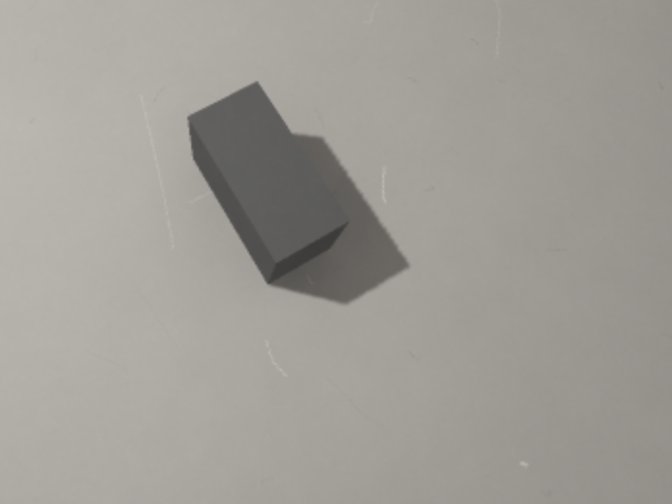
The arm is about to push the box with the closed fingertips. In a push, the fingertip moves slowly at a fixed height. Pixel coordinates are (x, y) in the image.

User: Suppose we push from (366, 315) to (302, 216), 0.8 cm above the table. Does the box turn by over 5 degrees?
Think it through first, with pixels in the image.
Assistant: In the image, it goes mostly up.
The center of mass is at (262, 186). Projected to the push's height, it's at (260, 198).
The push's line passes right of the center of mass.
Pushing up, right of the center of mass, turns it counterclockwise.
Answer: Yes.
